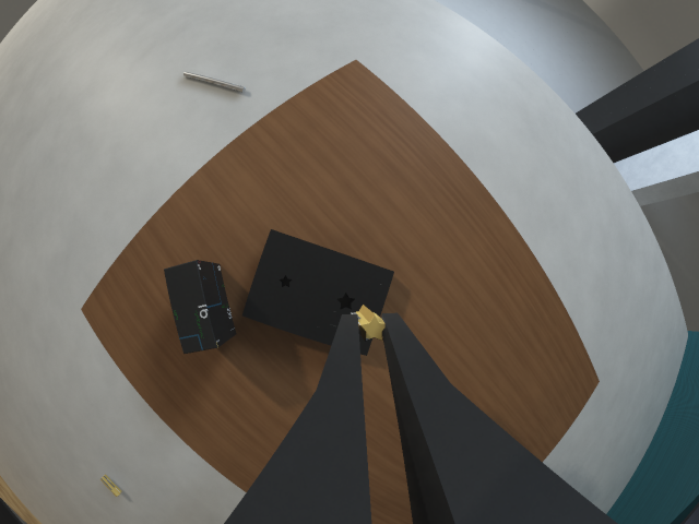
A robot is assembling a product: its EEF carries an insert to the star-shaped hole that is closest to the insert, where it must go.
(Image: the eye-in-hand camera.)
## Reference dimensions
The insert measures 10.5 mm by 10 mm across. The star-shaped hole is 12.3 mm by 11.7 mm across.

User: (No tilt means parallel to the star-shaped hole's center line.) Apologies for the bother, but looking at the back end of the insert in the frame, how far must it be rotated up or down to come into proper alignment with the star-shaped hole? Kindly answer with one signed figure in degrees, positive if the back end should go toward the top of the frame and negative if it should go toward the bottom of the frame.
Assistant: +3°
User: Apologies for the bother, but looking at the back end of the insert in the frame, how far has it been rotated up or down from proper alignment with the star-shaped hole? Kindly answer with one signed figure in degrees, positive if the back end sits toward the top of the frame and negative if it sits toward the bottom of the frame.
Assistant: -3°
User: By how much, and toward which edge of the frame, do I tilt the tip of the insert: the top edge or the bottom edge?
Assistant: 3° toward the bottom edge
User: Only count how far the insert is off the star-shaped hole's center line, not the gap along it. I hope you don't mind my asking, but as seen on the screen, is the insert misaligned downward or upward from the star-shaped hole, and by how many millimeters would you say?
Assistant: Downward, 1.5 mm
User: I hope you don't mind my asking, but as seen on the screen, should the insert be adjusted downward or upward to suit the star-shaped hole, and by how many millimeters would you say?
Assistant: Upward, 1.5 mm
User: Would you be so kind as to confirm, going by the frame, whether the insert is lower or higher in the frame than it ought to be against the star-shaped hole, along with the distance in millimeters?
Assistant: Lower, 1.5 mm
